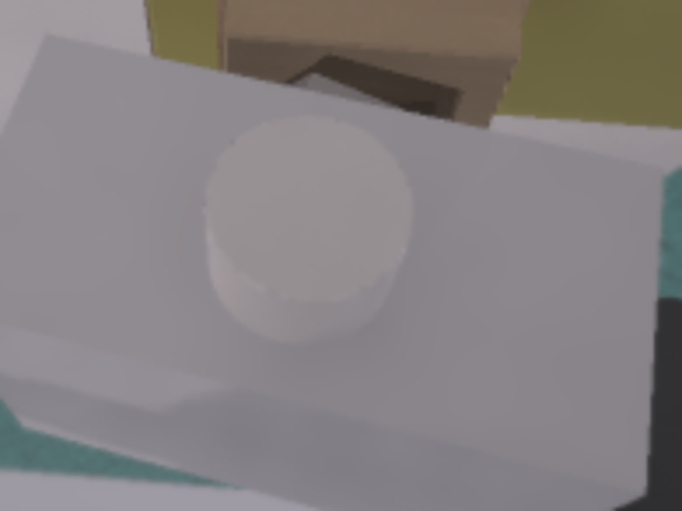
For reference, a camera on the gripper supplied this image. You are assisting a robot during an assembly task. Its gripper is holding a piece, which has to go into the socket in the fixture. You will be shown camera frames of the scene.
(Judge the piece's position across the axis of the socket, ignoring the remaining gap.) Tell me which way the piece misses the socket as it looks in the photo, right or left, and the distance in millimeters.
Left, 2.0 millimeters
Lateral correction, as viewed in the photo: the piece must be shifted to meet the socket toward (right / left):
Right
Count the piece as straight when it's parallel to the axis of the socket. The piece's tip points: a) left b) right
b
